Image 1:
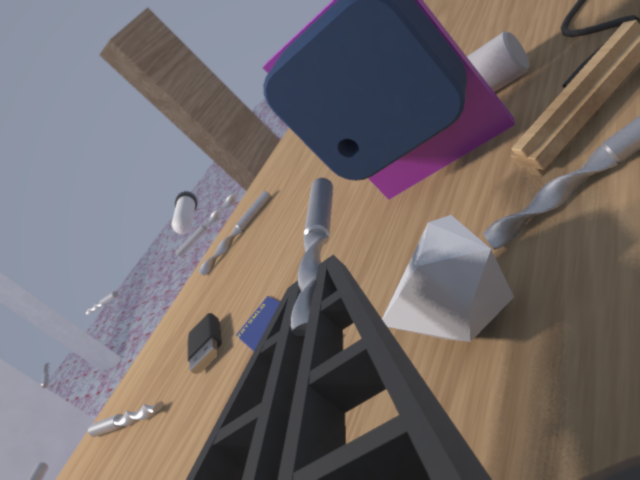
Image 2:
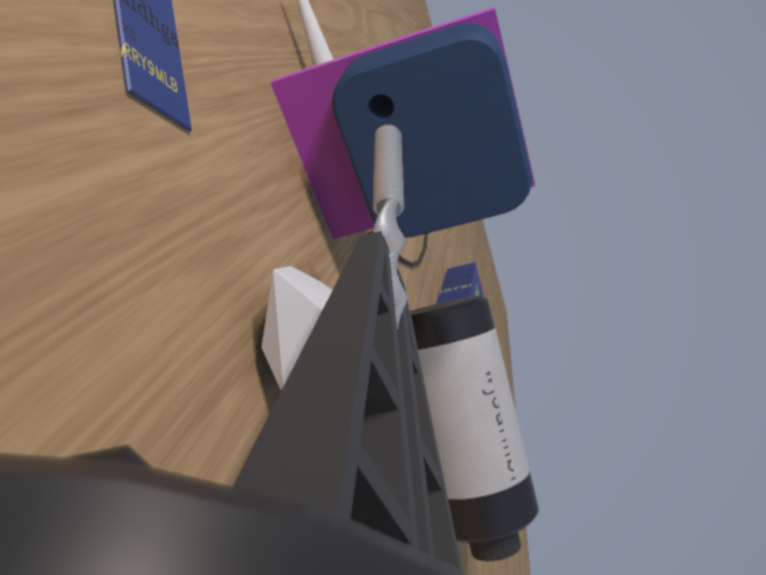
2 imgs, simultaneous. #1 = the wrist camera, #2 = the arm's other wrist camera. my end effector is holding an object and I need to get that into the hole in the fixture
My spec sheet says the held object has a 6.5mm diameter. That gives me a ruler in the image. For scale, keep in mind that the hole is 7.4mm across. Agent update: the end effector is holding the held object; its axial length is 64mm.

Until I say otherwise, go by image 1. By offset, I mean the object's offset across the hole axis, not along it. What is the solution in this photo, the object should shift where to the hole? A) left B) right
B
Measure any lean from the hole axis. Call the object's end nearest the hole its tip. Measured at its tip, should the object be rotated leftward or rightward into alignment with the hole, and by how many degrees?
Rightward, 7°
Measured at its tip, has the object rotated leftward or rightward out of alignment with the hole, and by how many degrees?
Leftward, 7°
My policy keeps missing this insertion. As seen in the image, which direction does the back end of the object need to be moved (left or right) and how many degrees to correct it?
Left, 7 degrees
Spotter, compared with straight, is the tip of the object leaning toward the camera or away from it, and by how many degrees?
Away from the camera, 12°
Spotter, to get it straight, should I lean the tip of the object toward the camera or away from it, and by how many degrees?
Toward the camera, 12°
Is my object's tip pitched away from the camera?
Yes.
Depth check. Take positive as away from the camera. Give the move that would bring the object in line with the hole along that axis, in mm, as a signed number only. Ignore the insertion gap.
+2.2
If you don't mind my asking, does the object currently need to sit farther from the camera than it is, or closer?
farther
